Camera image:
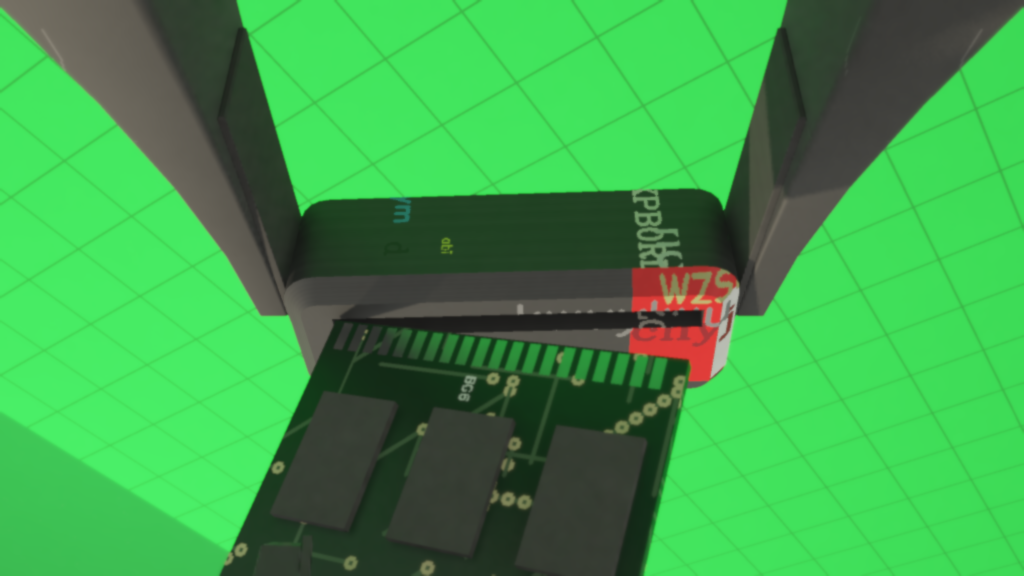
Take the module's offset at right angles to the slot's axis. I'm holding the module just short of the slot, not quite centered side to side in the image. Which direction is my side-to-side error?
Leftward.
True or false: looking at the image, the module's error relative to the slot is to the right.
False
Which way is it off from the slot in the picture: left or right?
Left
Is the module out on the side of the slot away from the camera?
No
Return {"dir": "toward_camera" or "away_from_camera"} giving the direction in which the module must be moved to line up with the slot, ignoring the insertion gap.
{"dir": "away_from_camera"}
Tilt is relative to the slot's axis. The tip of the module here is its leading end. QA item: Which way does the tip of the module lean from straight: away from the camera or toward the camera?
The tip leans 10.9° toward the camera.
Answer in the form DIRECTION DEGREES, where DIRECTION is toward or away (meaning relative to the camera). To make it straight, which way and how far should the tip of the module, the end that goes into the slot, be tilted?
away 10.9
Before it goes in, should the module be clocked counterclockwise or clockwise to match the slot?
clockwise
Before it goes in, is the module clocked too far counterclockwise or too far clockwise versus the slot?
counterclockwise
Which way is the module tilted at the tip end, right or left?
Right
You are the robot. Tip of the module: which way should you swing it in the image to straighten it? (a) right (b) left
b
